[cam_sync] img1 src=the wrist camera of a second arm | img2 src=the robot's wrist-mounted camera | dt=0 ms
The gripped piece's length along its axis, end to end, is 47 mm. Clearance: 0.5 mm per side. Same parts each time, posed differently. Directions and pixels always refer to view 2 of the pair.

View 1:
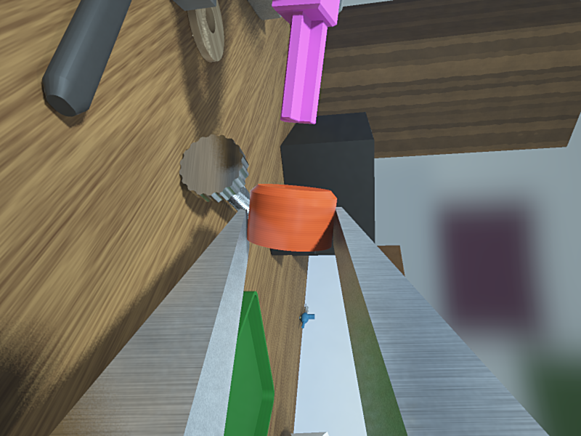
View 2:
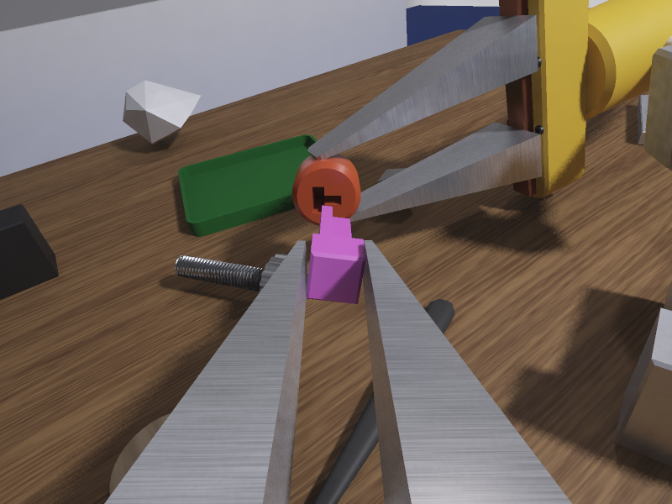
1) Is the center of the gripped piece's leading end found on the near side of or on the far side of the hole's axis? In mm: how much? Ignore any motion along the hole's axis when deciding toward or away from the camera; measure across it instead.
0 mm

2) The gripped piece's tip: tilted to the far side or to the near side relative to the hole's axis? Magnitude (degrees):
2 degrees to the far side

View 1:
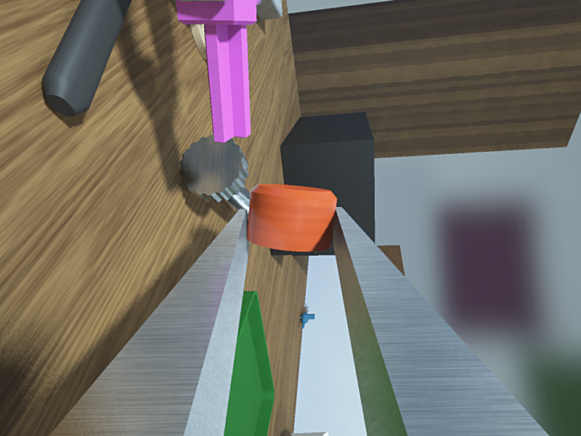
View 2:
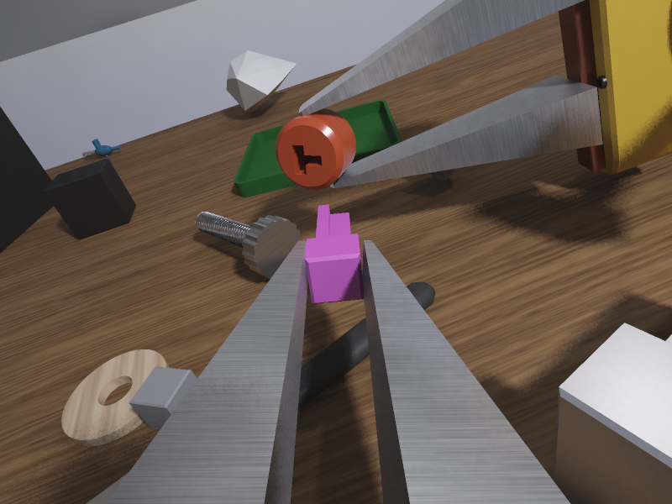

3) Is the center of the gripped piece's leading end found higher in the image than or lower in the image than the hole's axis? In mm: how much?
17 mm lower

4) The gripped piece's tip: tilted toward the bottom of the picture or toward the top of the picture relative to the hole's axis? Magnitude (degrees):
3 degrees down

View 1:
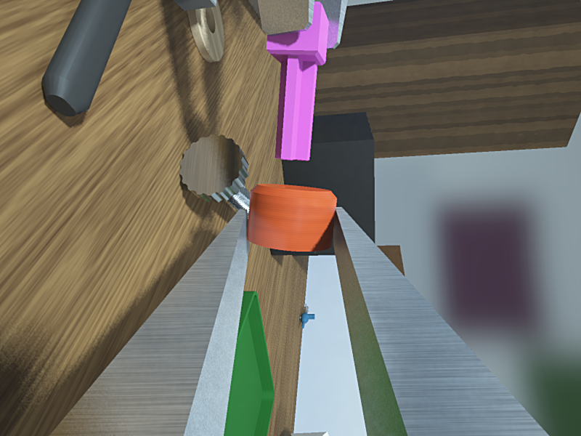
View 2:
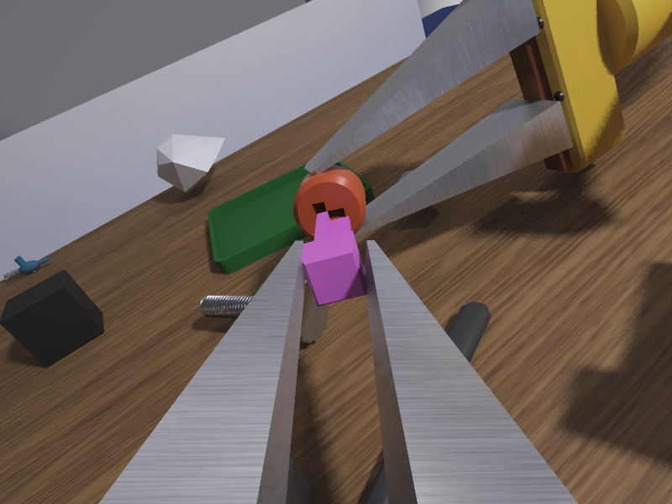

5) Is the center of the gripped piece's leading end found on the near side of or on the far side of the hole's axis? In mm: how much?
1 mm to the near side

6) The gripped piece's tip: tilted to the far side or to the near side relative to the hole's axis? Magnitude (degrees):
1 degree to the far side
